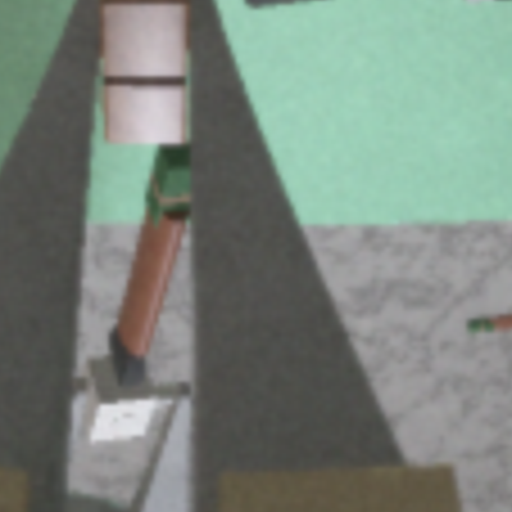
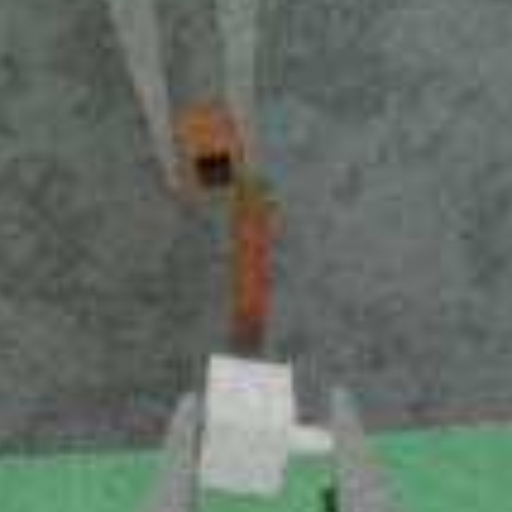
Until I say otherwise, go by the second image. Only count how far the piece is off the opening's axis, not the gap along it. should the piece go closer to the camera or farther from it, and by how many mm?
closer to the camera, 2.7 mm
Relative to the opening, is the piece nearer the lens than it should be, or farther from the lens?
Farther
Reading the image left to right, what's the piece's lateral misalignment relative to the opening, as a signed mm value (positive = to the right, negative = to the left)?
+4.1 mm
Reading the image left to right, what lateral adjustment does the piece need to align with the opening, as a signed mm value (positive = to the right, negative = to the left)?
-4.1 mm
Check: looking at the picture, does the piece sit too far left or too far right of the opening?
Too far right
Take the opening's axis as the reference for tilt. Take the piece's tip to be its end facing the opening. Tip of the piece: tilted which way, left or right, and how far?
10° to the right
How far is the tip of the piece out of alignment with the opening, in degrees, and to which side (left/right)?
10 degrees, right
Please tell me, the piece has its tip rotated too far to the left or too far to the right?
Too far to the right.
